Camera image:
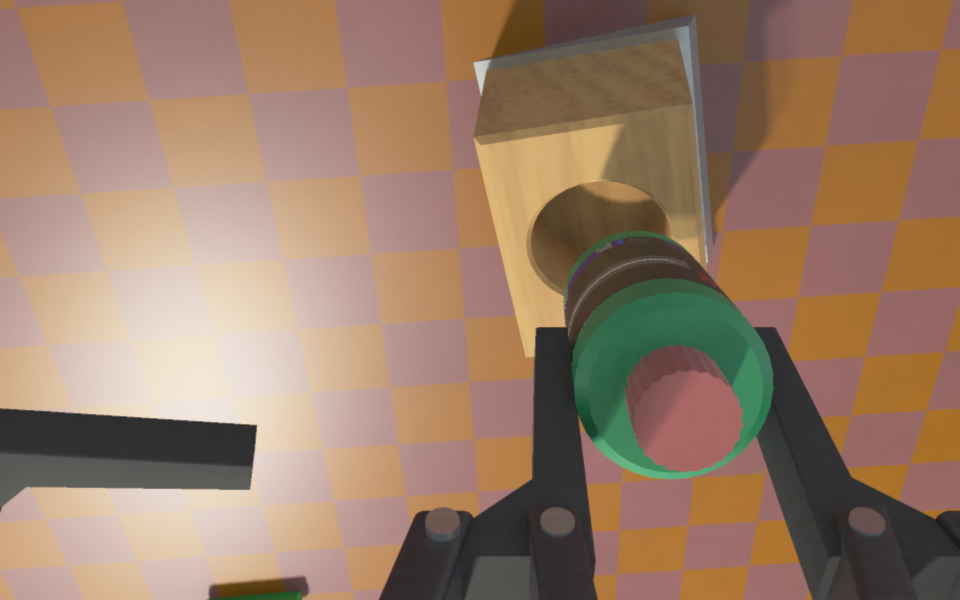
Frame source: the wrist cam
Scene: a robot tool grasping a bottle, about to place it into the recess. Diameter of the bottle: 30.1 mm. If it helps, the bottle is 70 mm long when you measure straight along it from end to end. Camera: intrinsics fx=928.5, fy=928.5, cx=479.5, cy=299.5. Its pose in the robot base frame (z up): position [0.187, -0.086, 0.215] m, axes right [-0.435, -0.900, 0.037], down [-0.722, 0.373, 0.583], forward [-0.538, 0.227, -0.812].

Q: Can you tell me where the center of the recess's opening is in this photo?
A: [600, 244]
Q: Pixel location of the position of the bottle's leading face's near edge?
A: [629, 238]
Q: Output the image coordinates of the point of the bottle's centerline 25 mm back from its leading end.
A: [648, 331]
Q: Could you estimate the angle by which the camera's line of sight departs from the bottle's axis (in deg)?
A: 15.2
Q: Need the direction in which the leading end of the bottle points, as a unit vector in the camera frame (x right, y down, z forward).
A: [0.06, -0.24, 0.97]
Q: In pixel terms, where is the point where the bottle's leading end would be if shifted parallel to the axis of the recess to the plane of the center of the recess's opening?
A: [630, 255]
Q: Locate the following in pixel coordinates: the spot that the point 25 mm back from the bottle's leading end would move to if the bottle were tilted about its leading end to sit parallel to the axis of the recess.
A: [640, 378]
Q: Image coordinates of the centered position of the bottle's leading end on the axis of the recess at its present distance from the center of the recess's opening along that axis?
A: [602, 288]
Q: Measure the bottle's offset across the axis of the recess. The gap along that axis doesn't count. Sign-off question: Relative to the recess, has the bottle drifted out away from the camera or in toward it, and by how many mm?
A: Out away from the camera, 3.4 mm
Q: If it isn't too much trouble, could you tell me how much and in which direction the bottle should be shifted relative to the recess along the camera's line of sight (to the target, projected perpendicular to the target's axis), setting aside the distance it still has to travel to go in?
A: 3.4 mm toward the camera
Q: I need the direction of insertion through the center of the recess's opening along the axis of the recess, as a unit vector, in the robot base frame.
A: [-0.03, -0.12, -0.99]
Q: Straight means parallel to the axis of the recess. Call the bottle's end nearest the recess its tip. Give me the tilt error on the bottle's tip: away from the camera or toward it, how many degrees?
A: Away from the camera, 22.8°
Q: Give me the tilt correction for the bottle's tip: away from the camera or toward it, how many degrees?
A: Toward the camera, 22.8°
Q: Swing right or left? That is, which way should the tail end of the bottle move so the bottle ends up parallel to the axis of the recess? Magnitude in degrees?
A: 4.2 degrees left
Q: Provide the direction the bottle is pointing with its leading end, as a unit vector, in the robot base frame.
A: [-0.37, 0.08, -0.93]
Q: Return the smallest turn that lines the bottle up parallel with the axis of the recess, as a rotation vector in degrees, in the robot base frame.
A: [-11, -20, 3]
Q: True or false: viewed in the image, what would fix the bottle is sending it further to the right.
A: False
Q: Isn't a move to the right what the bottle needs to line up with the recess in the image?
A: No
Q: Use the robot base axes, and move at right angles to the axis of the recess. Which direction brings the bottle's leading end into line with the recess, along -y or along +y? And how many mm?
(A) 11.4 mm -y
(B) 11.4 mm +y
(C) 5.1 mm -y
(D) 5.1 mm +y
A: D
